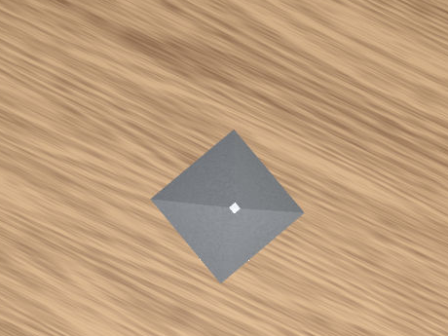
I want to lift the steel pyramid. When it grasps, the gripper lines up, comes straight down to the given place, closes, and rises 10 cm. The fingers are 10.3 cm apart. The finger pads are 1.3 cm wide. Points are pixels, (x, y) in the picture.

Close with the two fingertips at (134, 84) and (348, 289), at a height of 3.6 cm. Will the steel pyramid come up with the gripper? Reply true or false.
false
